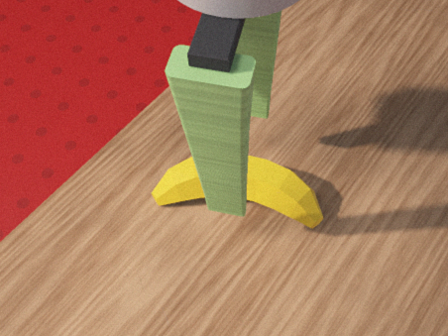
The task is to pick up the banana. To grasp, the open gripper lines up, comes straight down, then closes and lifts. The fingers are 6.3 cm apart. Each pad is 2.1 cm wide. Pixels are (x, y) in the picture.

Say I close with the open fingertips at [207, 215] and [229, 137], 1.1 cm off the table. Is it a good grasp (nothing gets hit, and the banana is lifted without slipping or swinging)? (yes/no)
yes
